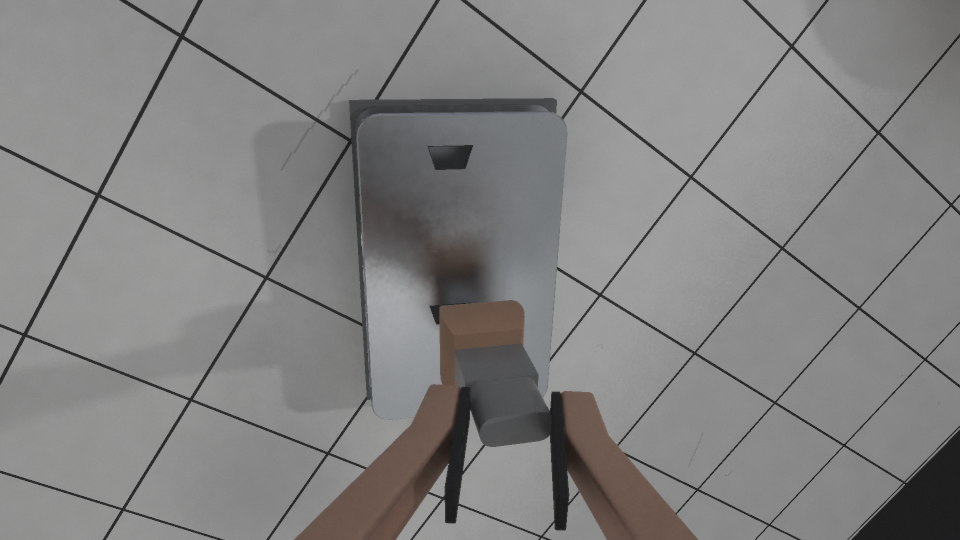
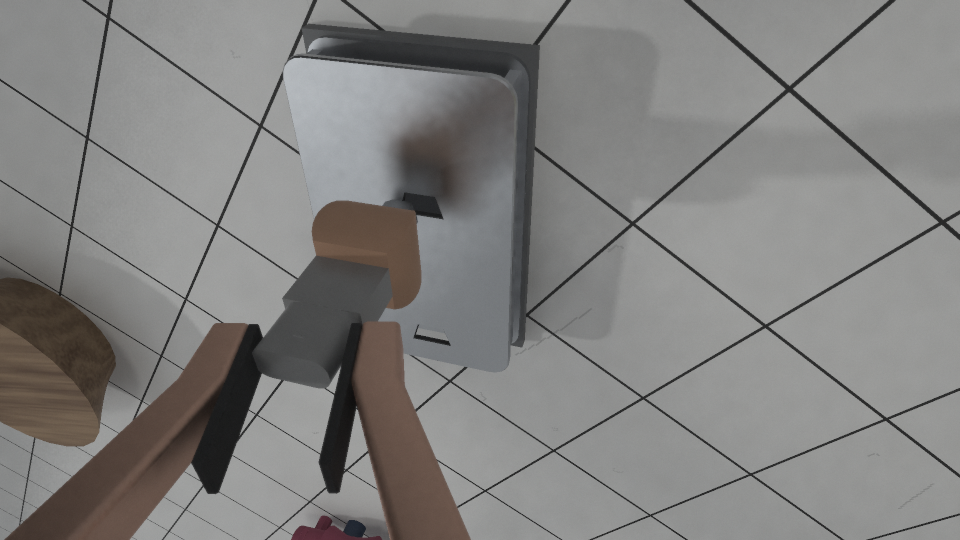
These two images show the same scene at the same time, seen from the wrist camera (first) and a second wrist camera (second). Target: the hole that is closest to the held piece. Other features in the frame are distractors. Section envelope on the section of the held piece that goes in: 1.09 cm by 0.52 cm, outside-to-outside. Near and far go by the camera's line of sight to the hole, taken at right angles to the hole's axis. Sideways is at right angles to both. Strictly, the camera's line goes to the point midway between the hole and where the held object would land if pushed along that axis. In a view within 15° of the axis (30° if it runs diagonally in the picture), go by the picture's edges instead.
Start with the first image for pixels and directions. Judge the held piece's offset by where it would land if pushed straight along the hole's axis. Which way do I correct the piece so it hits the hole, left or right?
left
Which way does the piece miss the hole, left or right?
right
